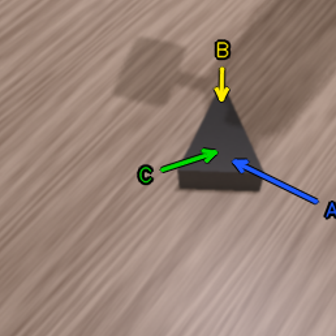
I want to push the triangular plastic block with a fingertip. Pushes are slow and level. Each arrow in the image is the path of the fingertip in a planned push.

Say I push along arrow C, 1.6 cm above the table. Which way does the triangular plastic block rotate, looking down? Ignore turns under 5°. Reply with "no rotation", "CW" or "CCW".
CCW
